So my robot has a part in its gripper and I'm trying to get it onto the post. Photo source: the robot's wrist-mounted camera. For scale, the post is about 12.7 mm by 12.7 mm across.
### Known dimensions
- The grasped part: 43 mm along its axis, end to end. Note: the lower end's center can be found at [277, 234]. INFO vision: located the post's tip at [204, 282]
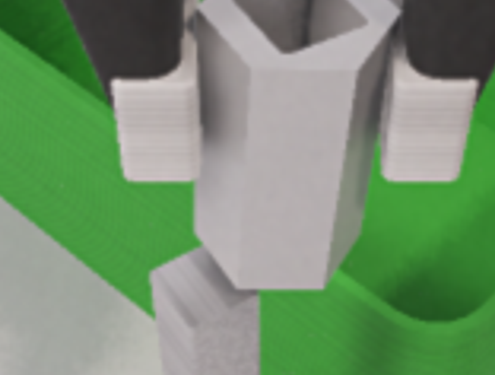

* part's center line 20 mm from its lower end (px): [286, 141]

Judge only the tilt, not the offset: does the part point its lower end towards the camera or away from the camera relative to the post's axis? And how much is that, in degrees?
1 degree towards
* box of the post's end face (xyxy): [147, 238, 261, 329]
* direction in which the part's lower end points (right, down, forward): [-0.05, 0.59, 0.80]

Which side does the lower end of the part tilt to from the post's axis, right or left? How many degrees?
3 degrees left

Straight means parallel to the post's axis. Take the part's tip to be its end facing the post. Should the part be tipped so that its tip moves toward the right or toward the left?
Its tip should move toward the right.
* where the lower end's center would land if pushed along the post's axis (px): [277, 246]
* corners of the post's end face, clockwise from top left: [147, 272], [217, 238], [261, 292], [190, 329]

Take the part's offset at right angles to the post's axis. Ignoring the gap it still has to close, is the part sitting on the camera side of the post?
No

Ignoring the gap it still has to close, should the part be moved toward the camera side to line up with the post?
Yes
